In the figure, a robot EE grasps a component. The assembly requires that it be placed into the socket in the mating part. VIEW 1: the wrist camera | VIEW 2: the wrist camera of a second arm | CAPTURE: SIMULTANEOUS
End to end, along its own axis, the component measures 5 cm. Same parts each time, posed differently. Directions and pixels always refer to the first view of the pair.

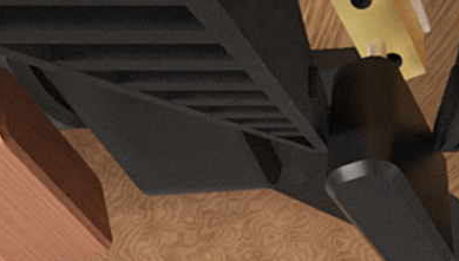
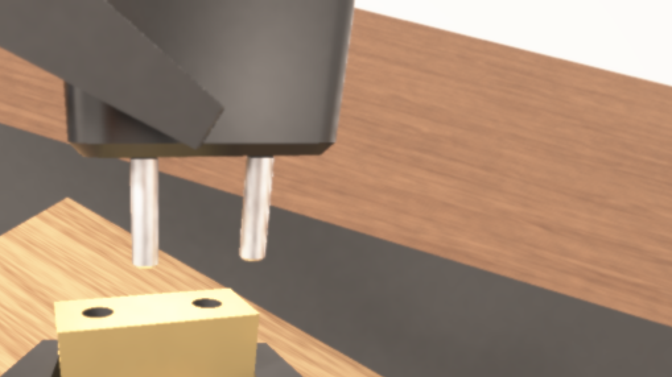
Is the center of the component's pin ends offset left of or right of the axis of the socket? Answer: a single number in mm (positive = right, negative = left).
4.0

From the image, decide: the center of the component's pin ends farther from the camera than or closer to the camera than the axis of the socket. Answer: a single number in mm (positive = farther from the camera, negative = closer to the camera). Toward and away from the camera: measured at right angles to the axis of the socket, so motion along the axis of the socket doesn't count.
7.3

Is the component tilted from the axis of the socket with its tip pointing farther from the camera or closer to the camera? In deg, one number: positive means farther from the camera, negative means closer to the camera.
0

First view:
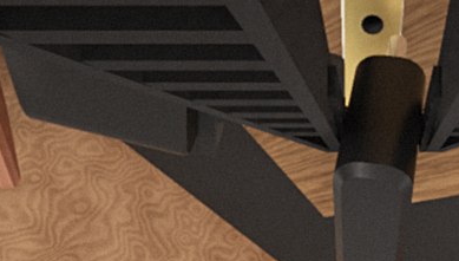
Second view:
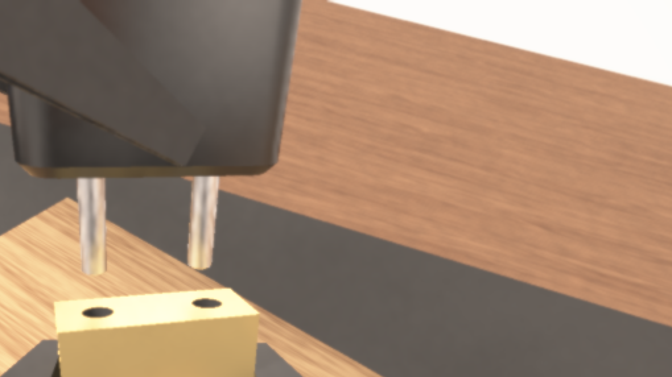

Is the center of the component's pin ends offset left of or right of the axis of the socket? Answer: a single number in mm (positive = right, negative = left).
6.2

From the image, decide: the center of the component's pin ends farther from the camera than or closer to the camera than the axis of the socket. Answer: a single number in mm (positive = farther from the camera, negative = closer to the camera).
0.7

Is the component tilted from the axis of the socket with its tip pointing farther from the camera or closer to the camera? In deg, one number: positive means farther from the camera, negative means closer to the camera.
0

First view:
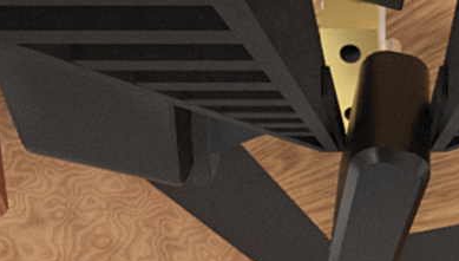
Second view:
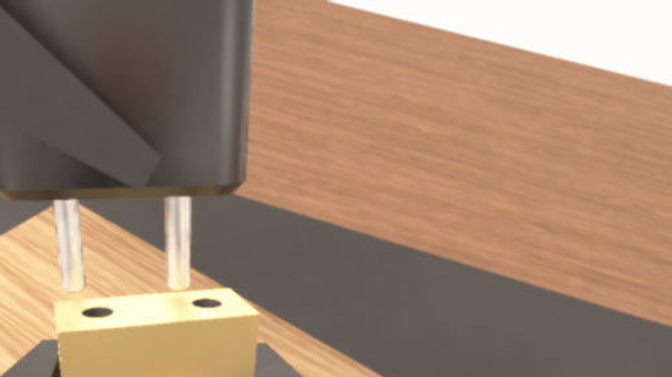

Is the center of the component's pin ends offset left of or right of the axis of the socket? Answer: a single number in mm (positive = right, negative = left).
8.2

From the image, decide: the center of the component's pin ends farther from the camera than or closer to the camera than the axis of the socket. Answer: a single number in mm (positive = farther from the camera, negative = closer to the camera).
-3.7

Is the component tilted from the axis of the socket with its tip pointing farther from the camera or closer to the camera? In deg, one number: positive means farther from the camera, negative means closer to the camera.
2

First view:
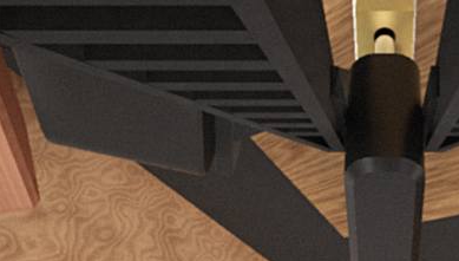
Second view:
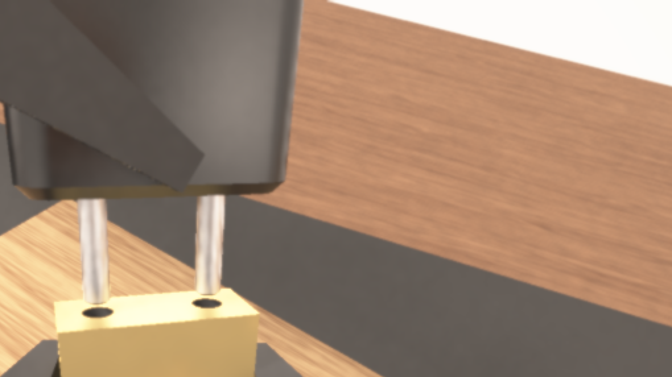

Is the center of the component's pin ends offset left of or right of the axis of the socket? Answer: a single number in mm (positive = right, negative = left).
0.0

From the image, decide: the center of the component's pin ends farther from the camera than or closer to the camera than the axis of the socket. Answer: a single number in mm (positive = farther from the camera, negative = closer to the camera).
0.0

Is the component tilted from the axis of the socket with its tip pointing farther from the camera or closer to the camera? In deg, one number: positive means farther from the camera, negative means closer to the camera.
0

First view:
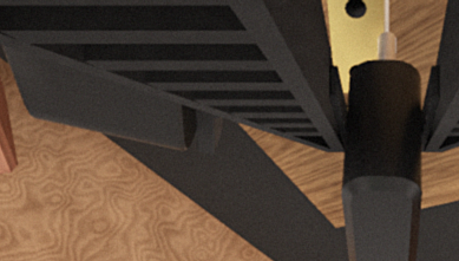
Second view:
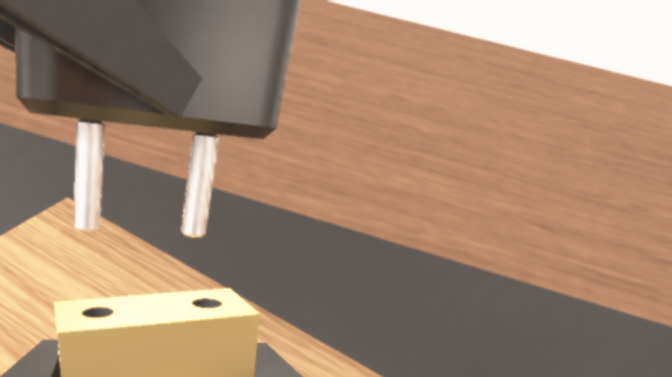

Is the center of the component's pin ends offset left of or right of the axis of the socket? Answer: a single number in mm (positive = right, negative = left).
7.7

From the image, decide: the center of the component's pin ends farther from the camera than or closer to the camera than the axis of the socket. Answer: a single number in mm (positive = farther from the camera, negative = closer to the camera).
-0.6

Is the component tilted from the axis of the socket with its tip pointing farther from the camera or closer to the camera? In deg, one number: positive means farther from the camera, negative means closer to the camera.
-6
